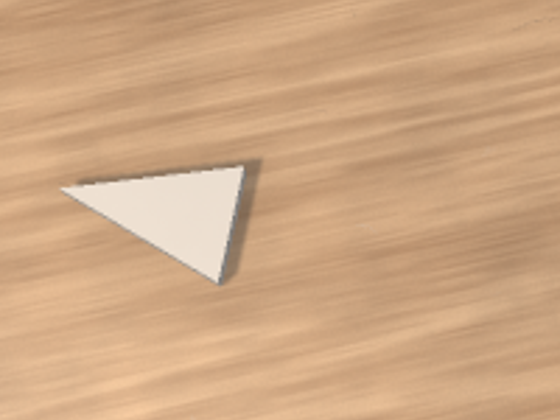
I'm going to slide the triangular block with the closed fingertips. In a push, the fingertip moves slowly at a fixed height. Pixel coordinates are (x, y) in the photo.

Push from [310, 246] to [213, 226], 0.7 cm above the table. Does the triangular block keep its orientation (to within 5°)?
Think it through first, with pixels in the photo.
In the photo, it goes mostly left.
The center of mass is at [175, 215].
The push's line passes through the center of mass.
Pushing left, through the center of mass, slides it with almost no turn.
Answer: Yes.
